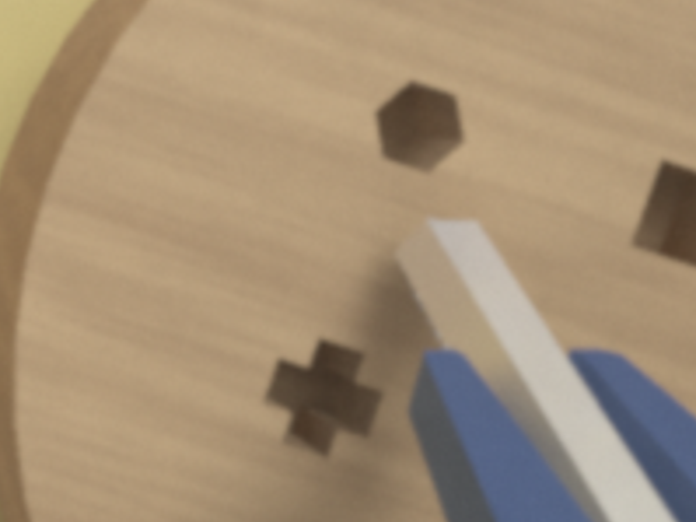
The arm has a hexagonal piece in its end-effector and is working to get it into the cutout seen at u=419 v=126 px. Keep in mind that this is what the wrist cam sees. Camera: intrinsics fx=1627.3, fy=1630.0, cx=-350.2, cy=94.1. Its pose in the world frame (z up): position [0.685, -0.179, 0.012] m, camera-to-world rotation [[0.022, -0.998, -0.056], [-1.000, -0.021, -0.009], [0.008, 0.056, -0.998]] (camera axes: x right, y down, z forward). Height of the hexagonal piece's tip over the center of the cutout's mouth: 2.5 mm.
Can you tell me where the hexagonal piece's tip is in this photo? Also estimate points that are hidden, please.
(441, 252)

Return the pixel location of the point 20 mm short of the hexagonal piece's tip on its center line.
(537, 410)

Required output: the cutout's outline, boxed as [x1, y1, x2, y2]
[375, 81, 463, 171]

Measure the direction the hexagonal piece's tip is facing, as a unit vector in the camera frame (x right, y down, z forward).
[0.09, -0.47, 0.88]

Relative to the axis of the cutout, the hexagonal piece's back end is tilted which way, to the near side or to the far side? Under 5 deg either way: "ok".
ok

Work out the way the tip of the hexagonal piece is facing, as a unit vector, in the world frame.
[0.42, -0.09, -0.90]

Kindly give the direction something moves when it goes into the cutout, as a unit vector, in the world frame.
[0.00, 0.00, -1.00]

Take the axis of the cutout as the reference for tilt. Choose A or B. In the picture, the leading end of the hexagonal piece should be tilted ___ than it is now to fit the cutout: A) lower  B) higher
A

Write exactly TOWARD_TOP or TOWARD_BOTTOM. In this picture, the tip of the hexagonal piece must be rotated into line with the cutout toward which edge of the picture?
TOWARD_BOTTOM

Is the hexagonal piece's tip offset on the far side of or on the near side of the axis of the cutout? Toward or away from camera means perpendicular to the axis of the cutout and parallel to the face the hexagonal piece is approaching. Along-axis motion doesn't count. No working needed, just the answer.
far side

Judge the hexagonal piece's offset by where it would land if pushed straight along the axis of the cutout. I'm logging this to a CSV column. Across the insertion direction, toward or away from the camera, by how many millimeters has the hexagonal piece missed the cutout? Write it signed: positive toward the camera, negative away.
-3.1

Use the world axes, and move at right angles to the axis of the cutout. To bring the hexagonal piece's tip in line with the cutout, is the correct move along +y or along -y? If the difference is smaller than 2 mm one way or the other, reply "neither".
neither

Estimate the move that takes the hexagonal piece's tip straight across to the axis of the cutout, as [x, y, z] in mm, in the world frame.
[9.9, 1.0, 0.0]

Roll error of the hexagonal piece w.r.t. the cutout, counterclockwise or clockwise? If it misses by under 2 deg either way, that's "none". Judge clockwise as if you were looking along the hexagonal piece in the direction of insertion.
counterclockwise

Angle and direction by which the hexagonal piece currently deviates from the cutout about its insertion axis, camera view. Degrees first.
18° counterclockwise

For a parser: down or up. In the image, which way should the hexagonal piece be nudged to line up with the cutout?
up

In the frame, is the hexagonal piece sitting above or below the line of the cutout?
Below
